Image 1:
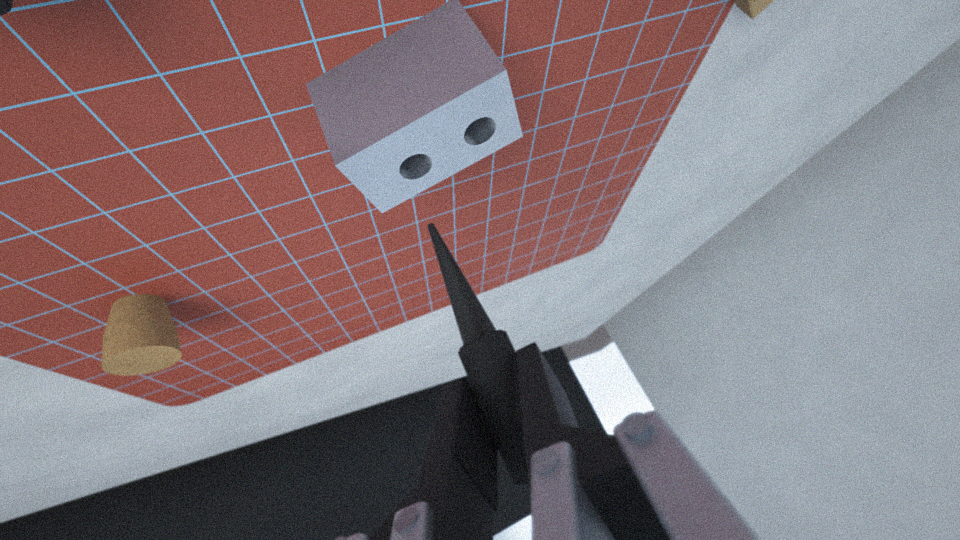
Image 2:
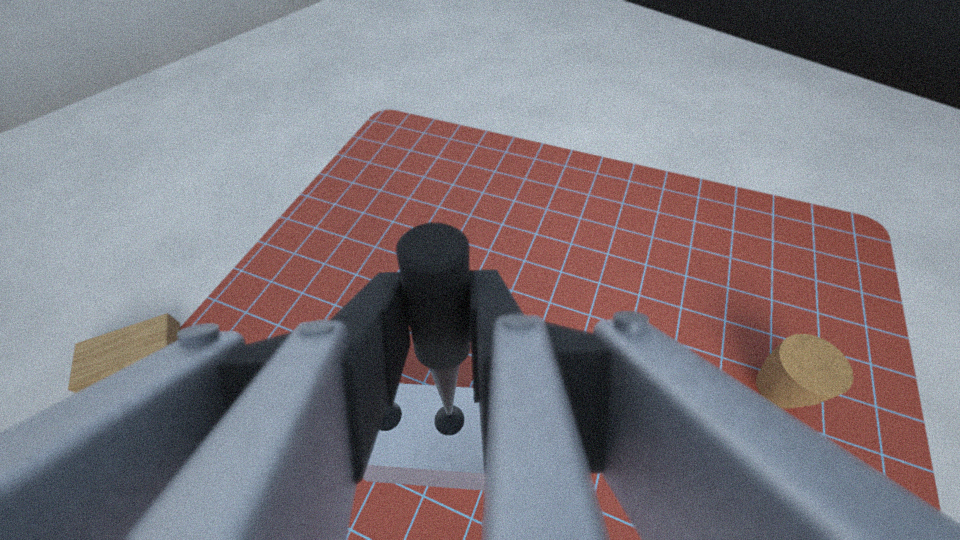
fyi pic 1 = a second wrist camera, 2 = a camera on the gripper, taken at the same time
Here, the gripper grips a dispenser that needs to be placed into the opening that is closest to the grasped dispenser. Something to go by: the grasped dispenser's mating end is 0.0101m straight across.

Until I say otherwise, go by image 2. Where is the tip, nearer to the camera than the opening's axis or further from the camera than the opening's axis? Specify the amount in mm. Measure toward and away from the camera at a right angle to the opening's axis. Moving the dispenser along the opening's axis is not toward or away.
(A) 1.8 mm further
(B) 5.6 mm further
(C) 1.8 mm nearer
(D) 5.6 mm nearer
D
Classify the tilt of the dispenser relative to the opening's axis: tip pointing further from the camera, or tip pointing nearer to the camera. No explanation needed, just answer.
nearer
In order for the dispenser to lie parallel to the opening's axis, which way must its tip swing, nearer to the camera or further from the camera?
further
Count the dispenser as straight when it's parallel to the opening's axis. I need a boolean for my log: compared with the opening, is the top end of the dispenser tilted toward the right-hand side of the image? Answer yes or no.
yes
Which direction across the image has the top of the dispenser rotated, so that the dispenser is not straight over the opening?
Right
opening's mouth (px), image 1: [415, 167]
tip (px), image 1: [430, 224]
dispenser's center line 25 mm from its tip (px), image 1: [463, 299]
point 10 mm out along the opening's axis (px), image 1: [426, 189]
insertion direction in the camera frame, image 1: [-0.40, -0.82, 0.42]
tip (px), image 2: [449, 412]
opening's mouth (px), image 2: [449, 419]
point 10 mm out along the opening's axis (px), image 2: [446, 411]
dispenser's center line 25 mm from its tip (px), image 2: [445, 372]
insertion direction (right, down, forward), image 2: [0.03, 0.58, 0.81]
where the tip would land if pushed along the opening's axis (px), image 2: [455, 433]
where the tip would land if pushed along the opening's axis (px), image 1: [402, 162]
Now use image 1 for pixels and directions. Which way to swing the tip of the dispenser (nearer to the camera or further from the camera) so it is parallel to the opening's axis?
further
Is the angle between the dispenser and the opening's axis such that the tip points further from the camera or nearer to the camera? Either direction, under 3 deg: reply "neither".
nearer
